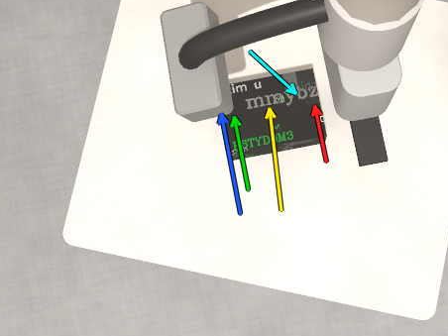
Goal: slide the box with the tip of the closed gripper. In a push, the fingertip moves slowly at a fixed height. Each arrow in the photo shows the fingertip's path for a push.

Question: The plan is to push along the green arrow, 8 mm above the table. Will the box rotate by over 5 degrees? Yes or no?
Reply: Yes
